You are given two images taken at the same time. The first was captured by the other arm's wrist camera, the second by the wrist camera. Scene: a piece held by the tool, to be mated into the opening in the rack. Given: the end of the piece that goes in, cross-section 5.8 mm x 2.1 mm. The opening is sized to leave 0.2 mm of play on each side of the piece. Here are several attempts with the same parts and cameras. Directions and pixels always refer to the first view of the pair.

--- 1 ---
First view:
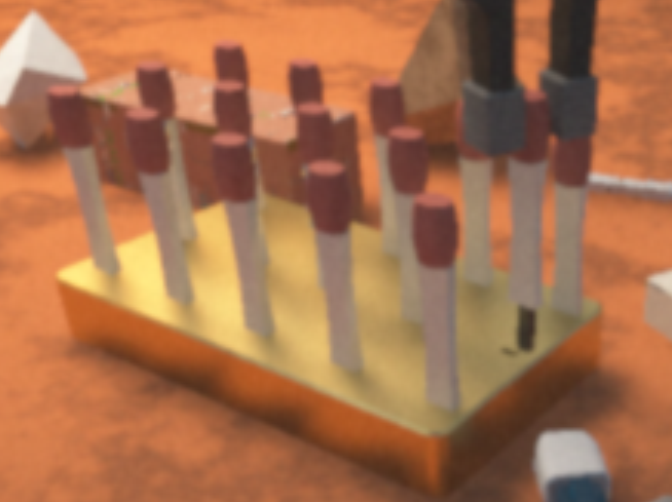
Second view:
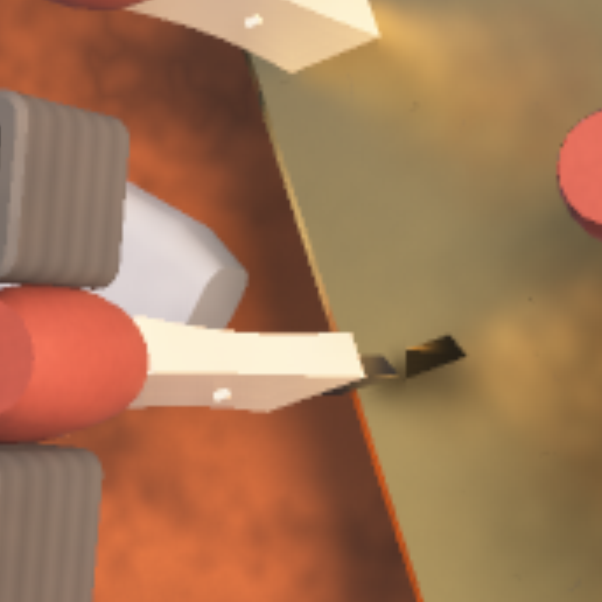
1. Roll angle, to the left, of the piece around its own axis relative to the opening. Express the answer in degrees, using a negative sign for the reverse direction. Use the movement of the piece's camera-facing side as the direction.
0

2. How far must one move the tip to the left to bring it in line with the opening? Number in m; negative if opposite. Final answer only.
0.0044

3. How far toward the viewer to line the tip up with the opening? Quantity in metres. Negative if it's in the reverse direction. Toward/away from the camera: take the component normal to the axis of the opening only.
-0.0029
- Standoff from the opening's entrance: 0.0024 m

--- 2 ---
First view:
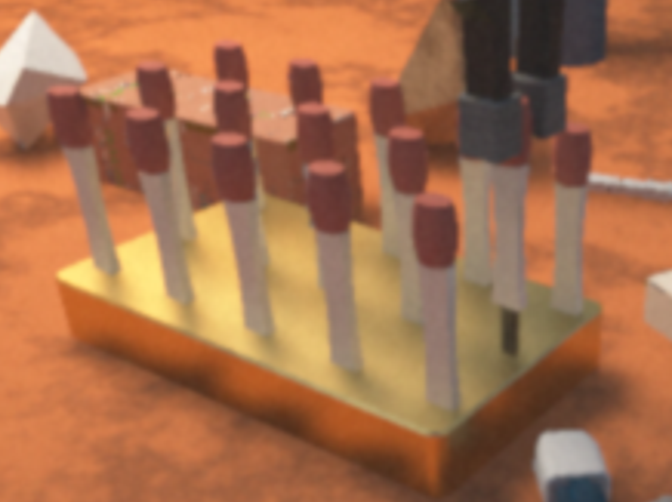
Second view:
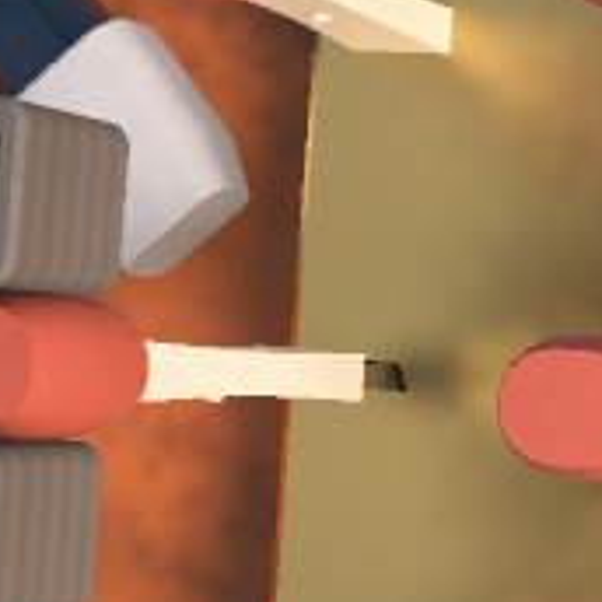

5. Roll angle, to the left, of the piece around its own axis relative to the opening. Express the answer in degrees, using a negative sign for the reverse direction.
0

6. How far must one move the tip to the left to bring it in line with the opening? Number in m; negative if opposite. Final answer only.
0.0000

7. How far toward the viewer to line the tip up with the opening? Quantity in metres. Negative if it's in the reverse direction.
0.0000
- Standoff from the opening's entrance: 0.0002 m
